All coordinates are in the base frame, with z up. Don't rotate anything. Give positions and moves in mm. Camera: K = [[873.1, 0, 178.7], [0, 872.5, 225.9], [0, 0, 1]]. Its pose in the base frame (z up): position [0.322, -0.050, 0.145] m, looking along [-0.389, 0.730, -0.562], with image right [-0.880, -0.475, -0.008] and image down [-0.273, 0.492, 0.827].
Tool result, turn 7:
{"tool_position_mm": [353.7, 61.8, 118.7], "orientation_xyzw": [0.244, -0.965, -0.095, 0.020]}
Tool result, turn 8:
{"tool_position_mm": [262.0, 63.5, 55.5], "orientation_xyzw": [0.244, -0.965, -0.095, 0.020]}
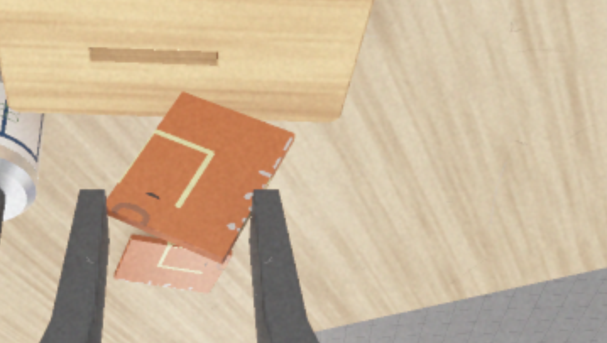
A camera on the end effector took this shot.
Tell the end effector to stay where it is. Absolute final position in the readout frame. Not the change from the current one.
[262.0, 63.5, 55.5]
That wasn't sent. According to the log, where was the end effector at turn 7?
[353.7, 61.8, 118.7]
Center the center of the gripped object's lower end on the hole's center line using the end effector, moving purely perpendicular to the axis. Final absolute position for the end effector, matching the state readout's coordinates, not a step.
[276.9, 70.8, 55.5]
